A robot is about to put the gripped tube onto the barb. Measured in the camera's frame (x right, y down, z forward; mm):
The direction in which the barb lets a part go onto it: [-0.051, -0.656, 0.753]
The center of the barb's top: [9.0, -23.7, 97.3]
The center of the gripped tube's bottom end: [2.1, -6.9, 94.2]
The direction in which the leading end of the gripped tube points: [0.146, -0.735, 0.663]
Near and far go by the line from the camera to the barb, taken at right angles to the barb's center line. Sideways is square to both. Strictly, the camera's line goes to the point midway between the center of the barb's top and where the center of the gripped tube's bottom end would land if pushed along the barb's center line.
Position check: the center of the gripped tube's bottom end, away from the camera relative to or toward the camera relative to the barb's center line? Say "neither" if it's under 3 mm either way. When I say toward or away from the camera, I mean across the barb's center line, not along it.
away
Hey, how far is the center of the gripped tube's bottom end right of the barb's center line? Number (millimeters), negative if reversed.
-9.4
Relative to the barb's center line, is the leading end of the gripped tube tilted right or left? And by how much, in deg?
right, 12.3°
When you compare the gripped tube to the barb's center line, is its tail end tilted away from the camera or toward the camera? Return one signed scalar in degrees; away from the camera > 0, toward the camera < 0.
+4.7
